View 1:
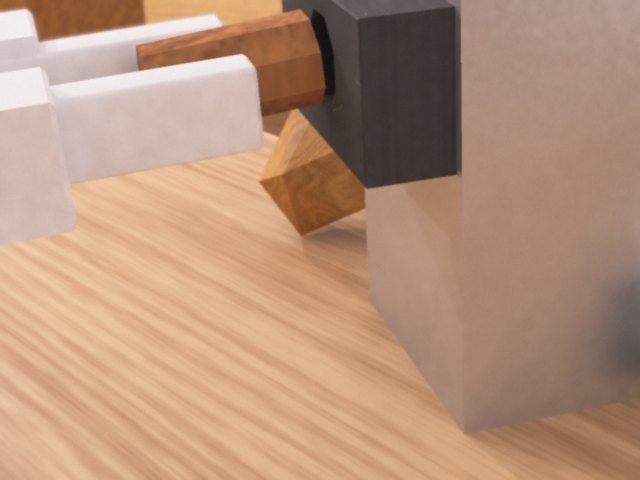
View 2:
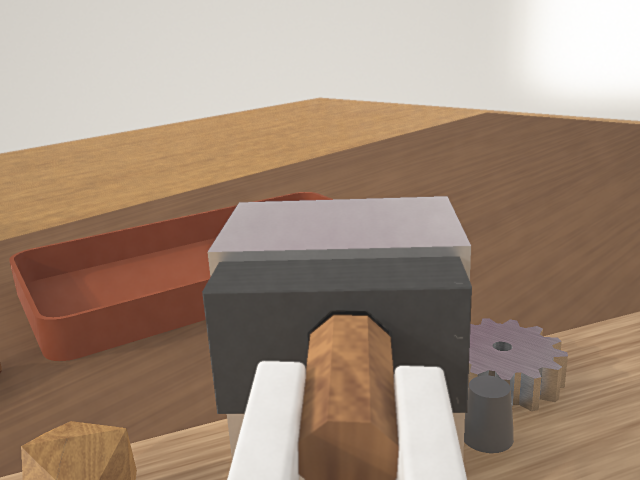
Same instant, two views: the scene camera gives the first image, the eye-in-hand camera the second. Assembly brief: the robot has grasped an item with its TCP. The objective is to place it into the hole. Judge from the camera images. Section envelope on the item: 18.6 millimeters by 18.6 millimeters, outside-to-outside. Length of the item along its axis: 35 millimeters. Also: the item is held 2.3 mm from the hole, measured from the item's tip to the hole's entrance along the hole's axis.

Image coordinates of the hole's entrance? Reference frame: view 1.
(321, 59)
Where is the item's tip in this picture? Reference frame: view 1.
(310, 56)
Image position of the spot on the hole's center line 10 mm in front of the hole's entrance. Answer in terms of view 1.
(275, 65)
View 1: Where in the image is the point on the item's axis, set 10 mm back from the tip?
(265, 66)
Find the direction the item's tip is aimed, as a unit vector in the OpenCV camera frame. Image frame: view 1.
[0.95, -0.24, 0.18]
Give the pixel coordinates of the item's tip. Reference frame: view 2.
(349, 349)
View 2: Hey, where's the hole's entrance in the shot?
(349, 347)
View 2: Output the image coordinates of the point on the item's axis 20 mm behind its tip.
(348, 405)
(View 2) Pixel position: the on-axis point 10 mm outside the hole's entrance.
(349, 370)
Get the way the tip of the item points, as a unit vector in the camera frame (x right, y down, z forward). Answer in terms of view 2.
[0.05, -0.43, 0.90]
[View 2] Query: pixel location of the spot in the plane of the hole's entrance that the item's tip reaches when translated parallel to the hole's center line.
(350, 344)
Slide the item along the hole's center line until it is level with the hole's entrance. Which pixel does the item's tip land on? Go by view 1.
(321, 55)
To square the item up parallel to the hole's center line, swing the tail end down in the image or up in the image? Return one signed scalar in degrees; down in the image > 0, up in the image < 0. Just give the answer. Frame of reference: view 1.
-5.2
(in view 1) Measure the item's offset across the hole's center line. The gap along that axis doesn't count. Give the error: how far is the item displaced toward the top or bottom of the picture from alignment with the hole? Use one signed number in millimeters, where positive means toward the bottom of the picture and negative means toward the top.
-0.8 mm
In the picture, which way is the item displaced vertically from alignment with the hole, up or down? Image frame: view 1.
Up
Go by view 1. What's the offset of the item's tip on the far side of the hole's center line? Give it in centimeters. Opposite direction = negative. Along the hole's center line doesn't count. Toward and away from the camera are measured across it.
-0.03
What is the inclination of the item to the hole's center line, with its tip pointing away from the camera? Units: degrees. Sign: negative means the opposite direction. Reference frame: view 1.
-1.4
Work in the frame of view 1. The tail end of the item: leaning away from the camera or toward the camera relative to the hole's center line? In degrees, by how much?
1.4° away
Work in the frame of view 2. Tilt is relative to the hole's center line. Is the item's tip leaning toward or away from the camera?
It's leaning toward the camera.
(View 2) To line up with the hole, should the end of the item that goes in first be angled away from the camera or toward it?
away
